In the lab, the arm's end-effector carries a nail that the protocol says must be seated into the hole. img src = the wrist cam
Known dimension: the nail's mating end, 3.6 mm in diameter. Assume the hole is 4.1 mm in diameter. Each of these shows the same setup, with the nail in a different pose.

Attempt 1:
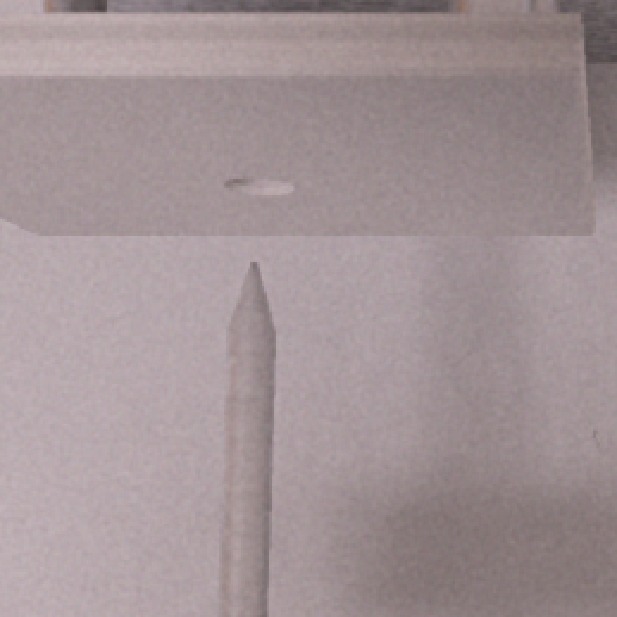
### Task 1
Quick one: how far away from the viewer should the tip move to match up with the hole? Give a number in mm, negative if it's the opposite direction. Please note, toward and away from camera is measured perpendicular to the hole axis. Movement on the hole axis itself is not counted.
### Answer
-2.3
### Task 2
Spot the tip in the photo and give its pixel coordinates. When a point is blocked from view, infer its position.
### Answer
x=254, y=262
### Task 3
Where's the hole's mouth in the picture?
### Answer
x=259, y=186
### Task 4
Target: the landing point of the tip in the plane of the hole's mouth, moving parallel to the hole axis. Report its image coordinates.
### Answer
x=255, y=194

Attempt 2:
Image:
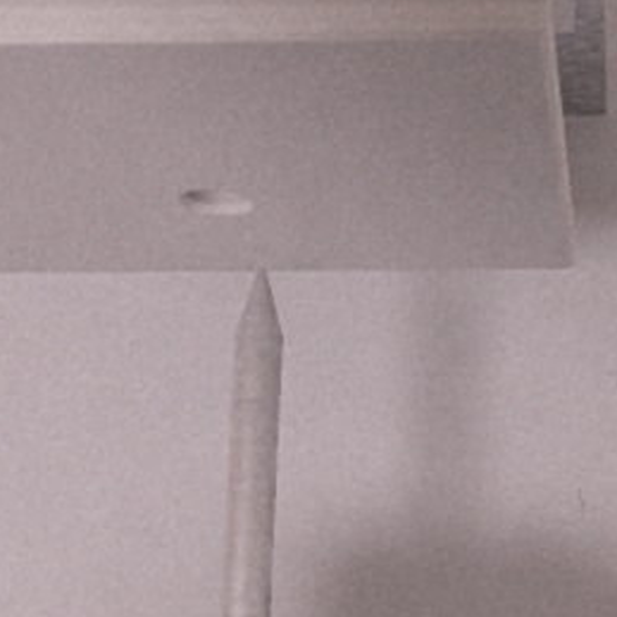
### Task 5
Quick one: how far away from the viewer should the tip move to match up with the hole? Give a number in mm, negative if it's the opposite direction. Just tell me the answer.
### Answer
-8.5
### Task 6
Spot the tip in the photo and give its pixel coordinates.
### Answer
x=262, y=268
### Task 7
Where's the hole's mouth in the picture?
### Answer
x=216, y=202
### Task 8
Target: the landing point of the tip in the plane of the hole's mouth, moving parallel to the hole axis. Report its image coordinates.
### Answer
x=263, y=243

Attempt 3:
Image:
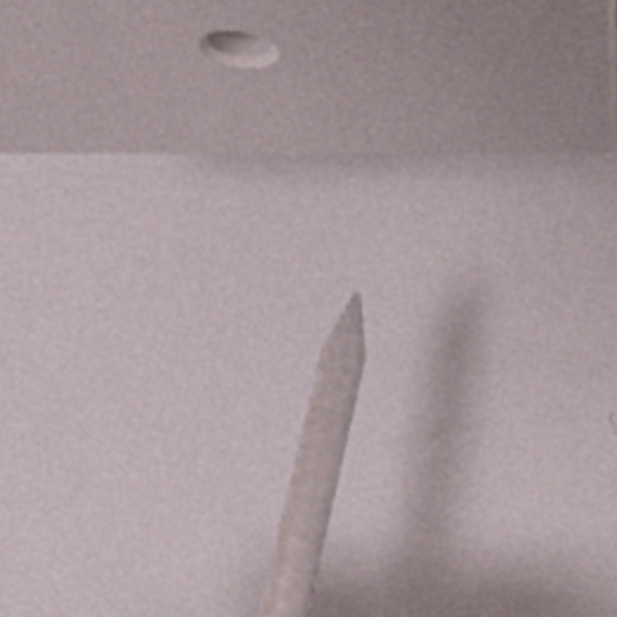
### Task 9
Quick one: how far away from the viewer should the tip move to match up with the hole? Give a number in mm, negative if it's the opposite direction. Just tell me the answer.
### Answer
-19.6
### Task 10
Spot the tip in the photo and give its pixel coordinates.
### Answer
x=357, y=292
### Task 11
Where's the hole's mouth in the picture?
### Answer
x=238, y=49
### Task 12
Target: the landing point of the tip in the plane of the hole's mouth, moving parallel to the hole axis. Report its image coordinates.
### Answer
x=361, y=177

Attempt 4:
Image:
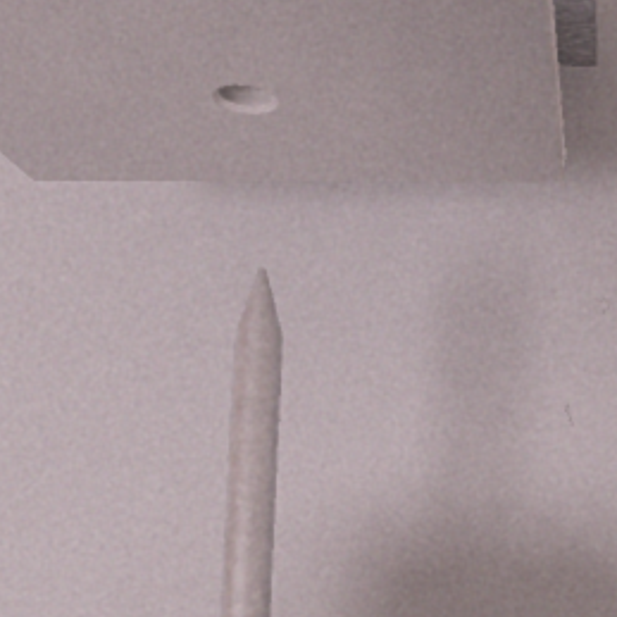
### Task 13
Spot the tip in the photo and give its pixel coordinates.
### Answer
x=262, y=268
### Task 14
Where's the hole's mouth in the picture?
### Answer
x=245, y=99
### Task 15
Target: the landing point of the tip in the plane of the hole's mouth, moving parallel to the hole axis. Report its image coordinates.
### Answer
x=270, y=101

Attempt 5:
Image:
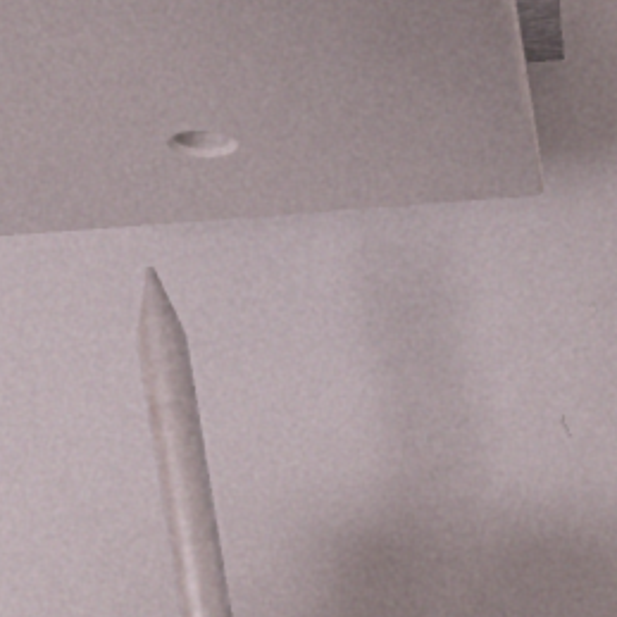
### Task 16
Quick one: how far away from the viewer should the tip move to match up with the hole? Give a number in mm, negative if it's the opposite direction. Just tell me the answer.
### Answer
-2.3
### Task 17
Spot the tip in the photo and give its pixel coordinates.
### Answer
x=149, y=267
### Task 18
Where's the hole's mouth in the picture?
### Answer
x=202, y=144
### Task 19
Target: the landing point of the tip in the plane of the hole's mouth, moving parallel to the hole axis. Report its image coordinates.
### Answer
x=146, y=153

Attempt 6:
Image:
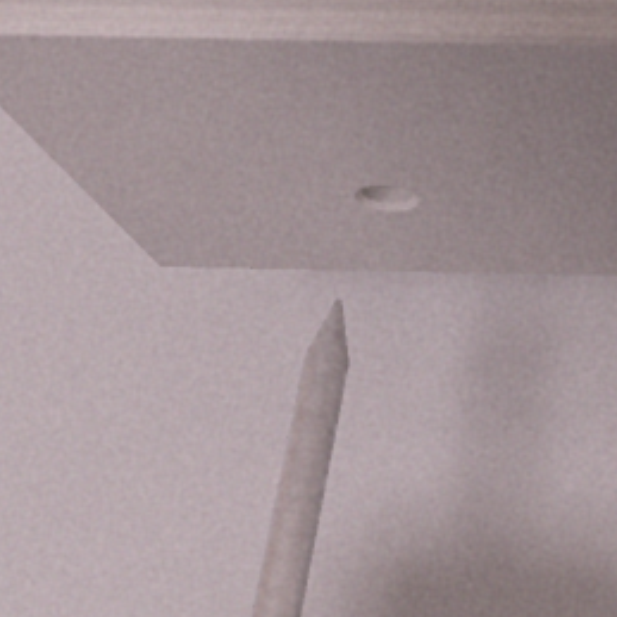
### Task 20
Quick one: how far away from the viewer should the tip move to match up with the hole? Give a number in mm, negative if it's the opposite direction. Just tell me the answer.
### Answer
-5.7
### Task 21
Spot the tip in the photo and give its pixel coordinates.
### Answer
x=338, y=300
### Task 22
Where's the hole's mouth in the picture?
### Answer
x=386, y=198
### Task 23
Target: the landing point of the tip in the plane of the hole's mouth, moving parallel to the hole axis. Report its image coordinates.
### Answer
x=344, y=221

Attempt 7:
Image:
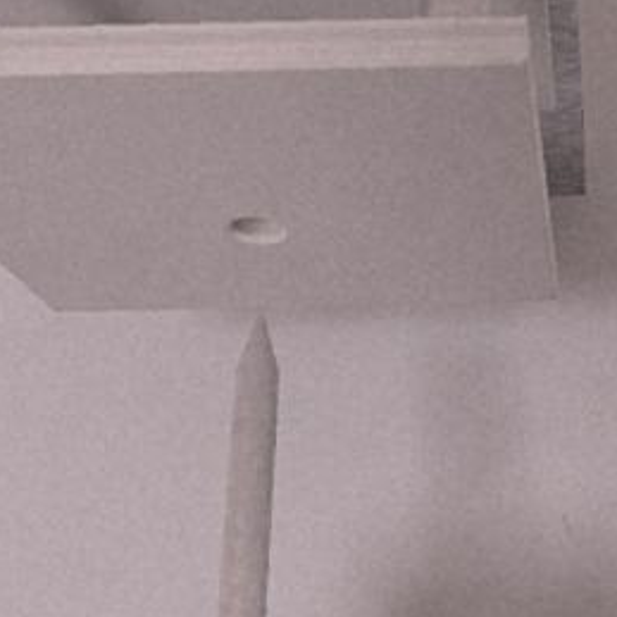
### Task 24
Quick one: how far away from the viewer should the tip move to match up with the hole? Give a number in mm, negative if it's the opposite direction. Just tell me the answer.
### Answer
-2.5
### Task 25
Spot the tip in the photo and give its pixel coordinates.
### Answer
x=261, y=317
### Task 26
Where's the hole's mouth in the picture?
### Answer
x=256, y=231
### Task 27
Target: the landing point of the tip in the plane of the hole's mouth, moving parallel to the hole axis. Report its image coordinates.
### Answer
x=265, y=244

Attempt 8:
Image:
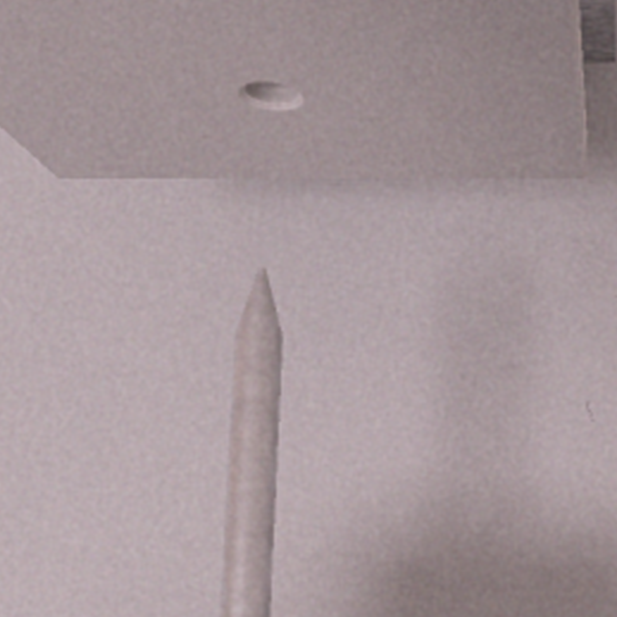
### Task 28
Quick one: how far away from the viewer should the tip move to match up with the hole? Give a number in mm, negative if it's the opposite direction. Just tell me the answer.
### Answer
0.0
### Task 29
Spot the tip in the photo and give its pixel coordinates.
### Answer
x=262, y=268
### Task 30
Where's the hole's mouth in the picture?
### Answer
x=270, y=96
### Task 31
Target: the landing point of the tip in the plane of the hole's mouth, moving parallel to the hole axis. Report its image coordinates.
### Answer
x=270, y=96
